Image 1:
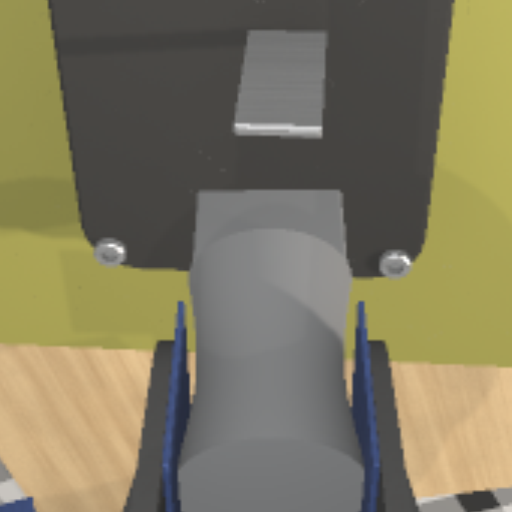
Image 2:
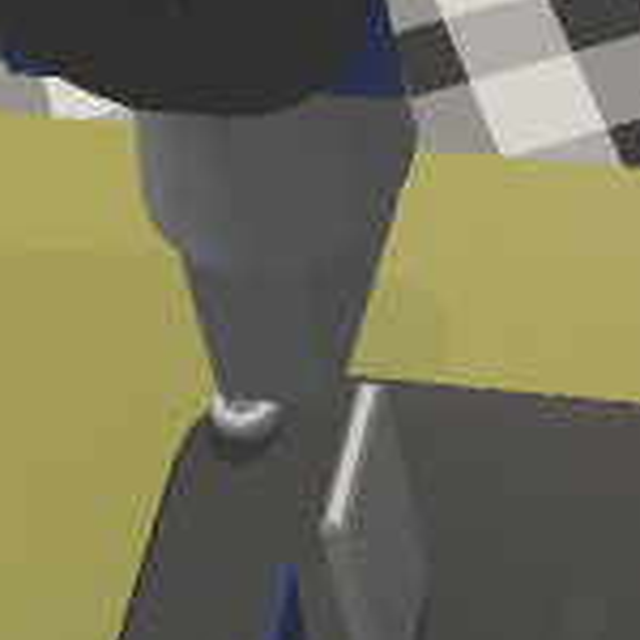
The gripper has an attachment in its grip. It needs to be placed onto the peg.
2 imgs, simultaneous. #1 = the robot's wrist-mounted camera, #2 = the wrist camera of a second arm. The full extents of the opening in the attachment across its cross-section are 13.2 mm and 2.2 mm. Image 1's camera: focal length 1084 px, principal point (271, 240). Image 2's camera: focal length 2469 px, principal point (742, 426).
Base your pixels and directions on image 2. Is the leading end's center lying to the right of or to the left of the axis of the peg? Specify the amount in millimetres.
Right, 0.1 mm

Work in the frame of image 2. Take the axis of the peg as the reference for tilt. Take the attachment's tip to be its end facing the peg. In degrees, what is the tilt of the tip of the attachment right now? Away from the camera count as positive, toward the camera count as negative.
-4°

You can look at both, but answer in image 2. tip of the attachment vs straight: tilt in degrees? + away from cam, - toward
-4°

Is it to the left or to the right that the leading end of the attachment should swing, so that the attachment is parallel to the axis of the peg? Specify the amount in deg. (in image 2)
Right, 1 degree
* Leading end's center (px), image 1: (269, 212)
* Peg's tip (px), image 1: (277, 132)
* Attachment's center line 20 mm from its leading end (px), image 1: (270, 316)
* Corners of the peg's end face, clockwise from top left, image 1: (237, 128), (318, 131), (318, 136), (237, 133)
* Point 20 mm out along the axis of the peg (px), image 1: (268, 218)
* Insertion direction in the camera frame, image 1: [0.06, -0.65, 0.76]
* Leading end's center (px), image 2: (311, 295)
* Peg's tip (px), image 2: (351, 452)
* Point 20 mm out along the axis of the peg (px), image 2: (307, 282)
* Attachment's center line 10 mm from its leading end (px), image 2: (288, 190)
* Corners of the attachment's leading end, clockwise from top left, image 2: (287, 187), (400, 197), (337, 412), (216, 400)
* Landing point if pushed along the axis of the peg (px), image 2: (352, 451)
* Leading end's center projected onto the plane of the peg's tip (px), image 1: (277, 133)
